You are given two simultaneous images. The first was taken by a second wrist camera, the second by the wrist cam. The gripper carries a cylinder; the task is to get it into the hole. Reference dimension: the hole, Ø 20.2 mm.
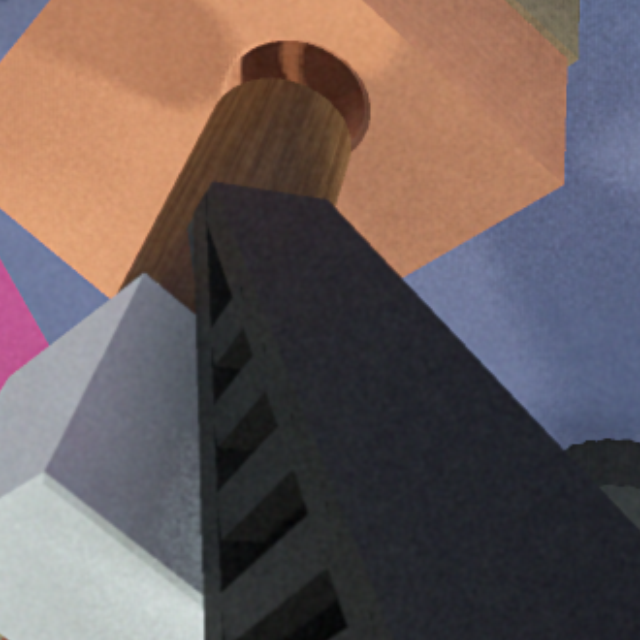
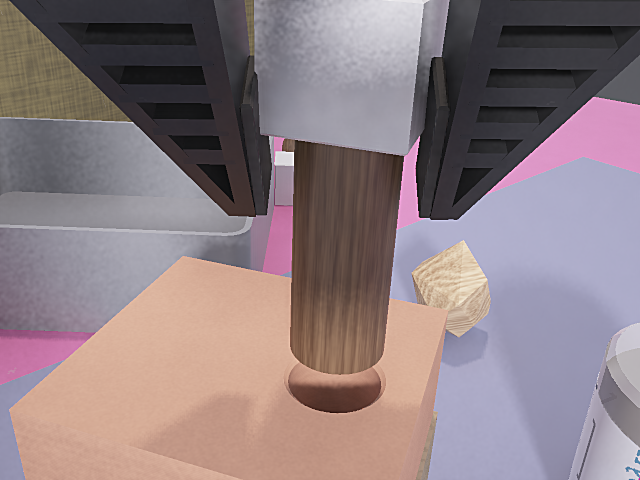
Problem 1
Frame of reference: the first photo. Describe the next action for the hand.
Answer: It's lined up and straight, so slide it straight in.
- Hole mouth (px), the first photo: [292, 105]
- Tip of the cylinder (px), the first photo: [278, 140]
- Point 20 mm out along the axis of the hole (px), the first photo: [257, 188]
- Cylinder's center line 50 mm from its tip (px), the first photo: [162, 422]
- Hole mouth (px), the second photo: [334, 377]
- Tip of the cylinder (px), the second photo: [336, 344]
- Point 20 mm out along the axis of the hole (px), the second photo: [339, 299]
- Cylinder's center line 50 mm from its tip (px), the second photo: [351, 110]
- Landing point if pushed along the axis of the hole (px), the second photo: [335, 378]
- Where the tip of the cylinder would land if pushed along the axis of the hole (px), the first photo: [292, 106]
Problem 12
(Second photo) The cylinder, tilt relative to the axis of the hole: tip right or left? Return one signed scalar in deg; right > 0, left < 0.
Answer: 0
